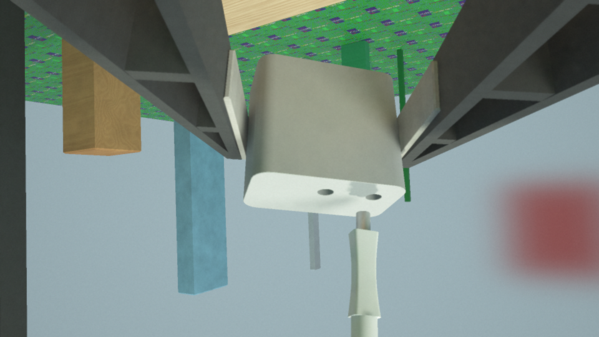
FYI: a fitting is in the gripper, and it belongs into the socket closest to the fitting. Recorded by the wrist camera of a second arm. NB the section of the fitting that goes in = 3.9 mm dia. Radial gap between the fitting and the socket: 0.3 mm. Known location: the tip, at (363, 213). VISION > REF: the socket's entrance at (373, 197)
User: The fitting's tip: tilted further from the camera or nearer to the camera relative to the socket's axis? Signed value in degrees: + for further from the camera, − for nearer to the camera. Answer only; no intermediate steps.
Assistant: 1

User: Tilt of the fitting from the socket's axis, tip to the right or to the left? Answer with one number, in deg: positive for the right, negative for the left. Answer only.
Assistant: 3

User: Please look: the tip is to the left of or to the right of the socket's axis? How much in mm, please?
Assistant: Left, 3.2 mm

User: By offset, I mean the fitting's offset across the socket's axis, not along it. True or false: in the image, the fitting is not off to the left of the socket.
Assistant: False

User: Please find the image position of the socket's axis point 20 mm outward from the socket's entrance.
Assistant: (379, 268)

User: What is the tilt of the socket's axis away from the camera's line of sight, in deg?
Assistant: 68°

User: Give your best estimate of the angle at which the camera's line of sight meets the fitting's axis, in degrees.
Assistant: 68°

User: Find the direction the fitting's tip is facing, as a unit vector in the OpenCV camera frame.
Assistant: [0.06, -0.89, 0.46]

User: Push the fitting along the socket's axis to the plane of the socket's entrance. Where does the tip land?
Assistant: (361, 196)

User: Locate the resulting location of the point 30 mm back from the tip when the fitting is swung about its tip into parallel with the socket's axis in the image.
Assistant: (371, 329)
